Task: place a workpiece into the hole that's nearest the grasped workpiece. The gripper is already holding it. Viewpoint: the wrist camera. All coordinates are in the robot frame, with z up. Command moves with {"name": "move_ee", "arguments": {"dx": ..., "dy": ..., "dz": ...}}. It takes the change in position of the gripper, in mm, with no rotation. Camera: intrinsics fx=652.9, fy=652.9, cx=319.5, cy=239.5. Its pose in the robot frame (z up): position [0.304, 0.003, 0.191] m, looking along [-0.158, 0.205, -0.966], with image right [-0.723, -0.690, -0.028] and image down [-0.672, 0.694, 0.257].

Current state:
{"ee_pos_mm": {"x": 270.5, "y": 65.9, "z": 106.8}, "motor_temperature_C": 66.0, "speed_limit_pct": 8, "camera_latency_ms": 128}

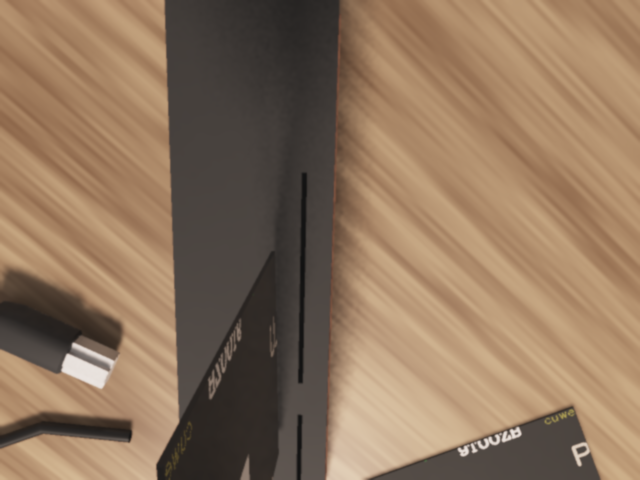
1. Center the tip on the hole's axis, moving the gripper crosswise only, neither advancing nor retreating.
{"name": "move_ee", "arguments": {"dx": 7.5, "dy": -17.4, "dz": 0.0}}
